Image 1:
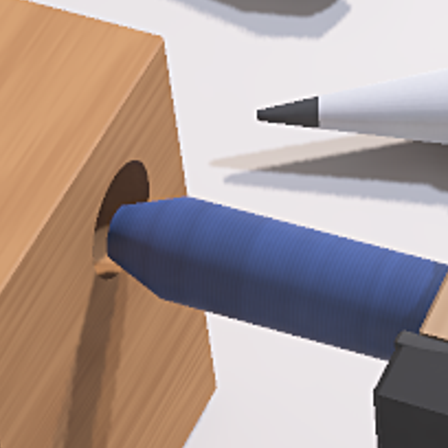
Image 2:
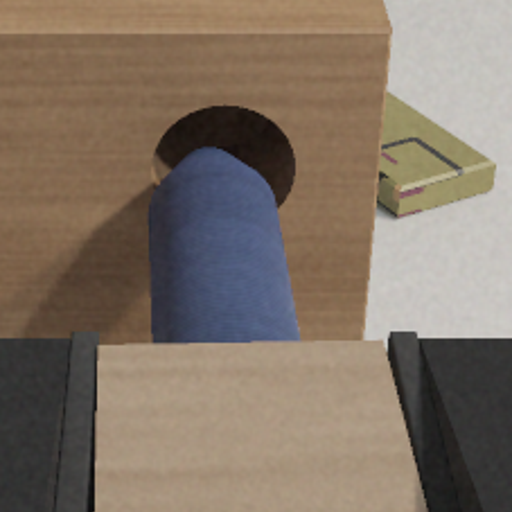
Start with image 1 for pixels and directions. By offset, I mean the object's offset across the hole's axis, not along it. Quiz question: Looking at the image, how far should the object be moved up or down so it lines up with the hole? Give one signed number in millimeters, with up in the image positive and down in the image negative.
+1.4 mm
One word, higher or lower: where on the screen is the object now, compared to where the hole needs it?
lower
